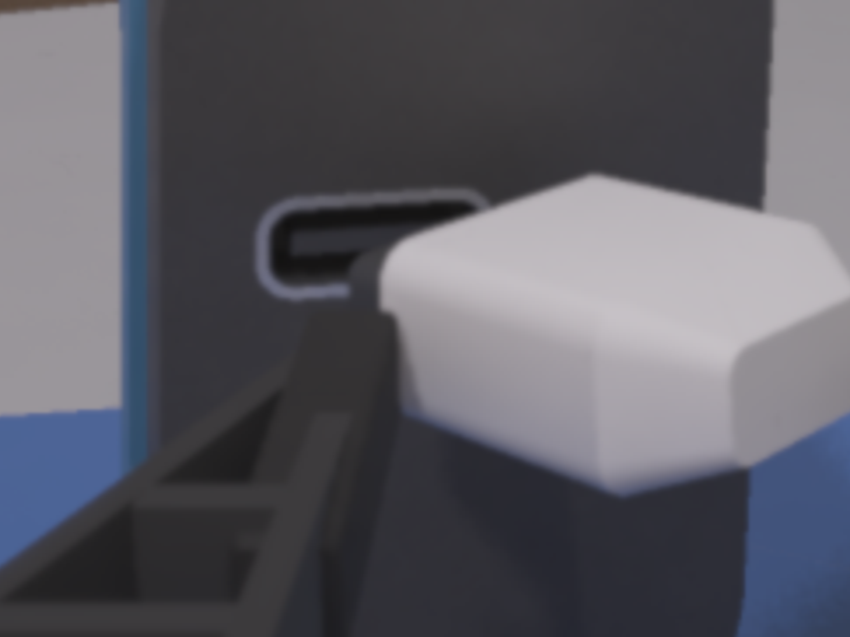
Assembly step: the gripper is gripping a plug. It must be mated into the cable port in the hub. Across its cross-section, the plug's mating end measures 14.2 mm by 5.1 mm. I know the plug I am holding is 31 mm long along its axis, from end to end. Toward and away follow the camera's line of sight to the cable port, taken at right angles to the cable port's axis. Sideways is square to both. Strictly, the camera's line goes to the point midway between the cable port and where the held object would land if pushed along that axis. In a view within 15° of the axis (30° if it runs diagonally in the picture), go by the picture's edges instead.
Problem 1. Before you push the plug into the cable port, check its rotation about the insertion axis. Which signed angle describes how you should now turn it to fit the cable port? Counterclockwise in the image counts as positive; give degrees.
-3°
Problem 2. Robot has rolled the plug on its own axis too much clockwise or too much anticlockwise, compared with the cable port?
anticlockwise
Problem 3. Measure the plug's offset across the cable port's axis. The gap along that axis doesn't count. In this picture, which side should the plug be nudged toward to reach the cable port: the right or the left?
It should be nudged toward the left.
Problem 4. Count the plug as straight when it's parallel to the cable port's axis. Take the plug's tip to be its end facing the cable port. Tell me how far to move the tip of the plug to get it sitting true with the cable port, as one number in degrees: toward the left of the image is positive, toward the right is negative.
-30°
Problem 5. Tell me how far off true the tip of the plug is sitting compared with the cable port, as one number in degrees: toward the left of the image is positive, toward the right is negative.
30°
